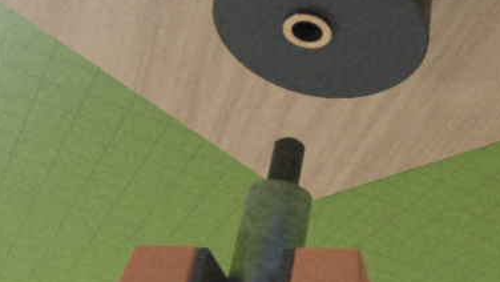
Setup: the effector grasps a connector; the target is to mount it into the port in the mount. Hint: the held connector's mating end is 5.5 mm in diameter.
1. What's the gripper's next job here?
Shift the connector 1.0 mm to the left and 3.2 mm toward the viewer. Then push it straight in.

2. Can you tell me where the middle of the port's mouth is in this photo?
x=307, y=31

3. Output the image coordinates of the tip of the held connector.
x=290, y=142

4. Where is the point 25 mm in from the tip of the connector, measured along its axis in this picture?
x=265, y=273

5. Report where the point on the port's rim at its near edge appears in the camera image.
x=309, y=21

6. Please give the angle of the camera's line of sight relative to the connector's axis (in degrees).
57 deg

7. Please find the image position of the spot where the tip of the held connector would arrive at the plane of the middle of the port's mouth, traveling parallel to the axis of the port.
x=310, y=43

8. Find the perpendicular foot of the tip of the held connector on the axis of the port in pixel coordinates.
x=286, y=131
